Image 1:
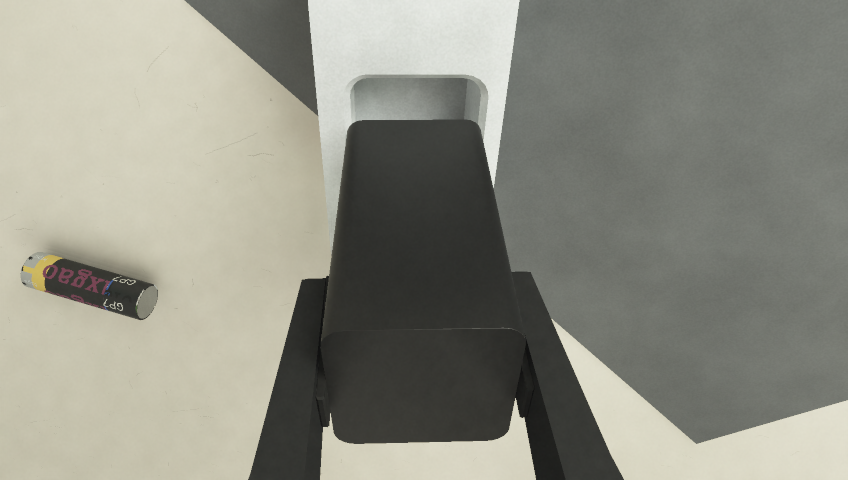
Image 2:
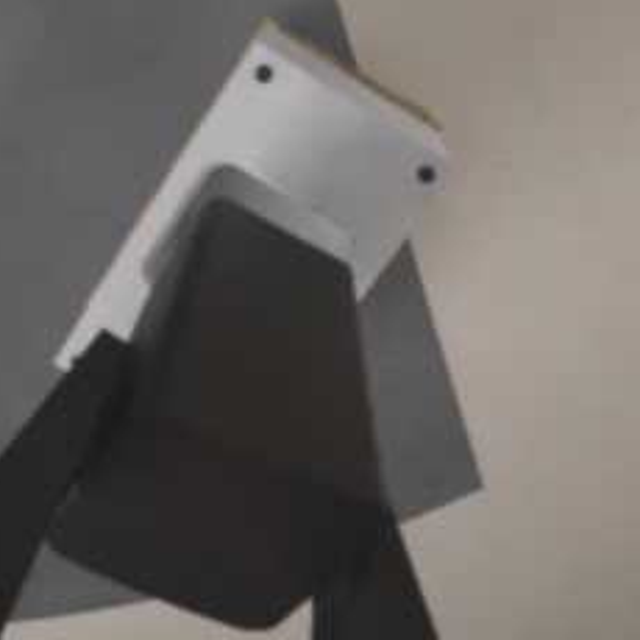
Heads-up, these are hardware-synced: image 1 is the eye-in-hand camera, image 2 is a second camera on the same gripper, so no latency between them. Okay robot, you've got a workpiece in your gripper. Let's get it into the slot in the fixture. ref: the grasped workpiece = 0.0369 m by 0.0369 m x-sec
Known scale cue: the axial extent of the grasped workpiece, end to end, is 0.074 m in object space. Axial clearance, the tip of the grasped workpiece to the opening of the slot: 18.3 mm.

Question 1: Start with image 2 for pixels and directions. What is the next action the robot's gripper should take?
Move the workpiece 1.6 mm to the left. Then push it straight in.
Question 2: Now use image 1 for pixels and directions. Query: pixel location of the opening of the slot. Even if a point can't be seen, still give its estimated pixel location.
(415, 139)
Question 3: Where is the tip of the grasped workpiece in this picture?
(414, 176)
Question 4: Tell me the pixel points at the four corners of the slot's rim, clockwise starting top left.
(348, 80), (483, 81), (471, 190), (354, 191)
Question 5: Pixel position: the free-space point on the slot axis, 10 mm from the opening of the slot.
(416, 157)
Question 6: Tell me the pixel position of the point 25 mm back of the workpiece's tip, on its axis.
(416, 231)
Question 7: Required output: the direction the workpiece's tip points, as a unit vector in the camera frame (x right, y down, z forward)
[-0.03, -0.65, 0.76]
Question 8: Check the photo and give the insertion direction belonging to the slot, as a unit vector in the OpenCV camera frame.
[-0.06, -0.65, 0.76]
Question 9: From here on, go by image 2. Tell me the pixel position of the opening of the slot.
(246, 261)
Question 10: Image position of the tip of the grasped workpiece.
(246, 293)
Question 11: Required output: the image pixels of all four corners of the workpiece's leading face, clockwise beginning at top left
(213, 188), (361, 269), (276, 384), (137, 311)
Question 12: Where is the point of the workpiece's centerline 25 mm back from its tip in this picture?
(236, 354)
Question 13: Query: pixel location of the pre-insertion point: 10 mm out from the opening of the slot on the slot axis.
(242, 278)
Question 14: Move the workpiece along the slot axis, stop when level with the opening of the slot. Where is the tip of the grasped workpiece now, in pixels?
(253, 259)
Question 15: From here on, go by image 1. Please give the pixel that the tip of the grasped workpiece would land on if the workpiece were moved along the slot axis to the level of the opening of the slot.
(411, 143)
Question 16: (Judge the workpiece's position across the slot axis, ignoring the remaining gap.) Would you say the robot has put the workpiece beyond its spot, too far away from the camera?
Yes
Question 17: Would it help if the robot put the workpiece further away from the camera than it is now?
No
